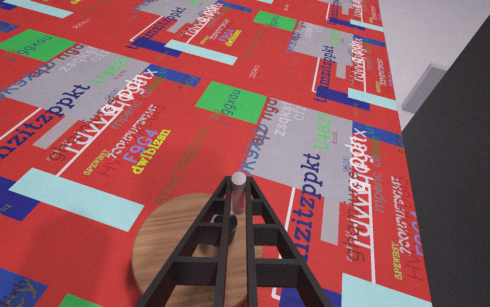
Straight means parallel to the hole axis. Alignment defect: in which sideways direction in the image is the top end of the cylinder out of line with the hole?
Left
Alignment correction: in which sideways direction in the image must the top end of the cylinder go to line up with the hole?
Right
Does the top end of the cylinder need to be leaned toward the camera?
No
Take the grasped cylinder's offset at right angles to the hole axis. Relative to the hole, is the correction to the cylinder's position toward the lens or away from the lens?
Toward the lens
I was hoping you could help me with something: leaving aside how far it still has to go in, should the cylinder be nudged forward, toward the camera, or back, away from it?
forward
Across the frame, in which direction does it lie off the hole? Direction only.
right
